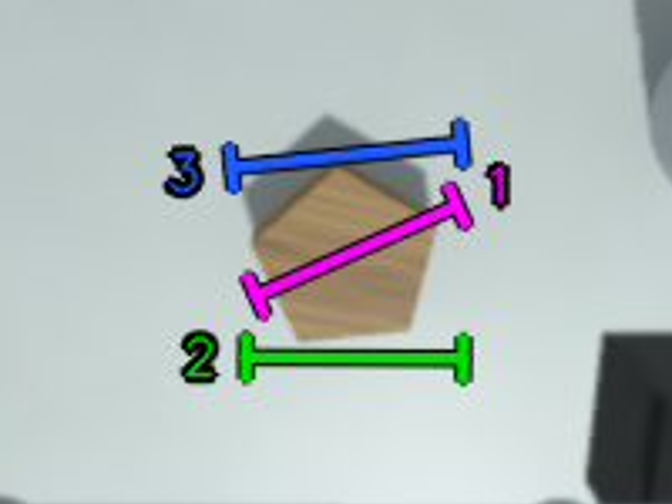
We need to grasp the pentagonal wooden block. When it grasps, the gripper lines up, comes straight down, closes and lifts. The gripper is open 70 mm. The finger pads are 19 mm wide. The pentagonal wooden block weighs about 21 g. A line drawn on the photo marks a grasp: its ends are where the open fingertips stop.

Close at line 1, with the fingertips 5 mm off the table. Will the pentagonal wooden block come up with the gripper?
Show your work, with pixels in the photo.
Open fingertips: (256, 295) and (457, 205)
Way in: clear.
The fingers overlap it by 12 mm from their tips.
Width at the pads: 54 mm
Once gripped, the pads press on it head-on.
Weight: about 21 g
Center of mass: (345, 255), 2 mm horizontally from the middle of where it's gripped
The pads can hold that.
Answer: Yes
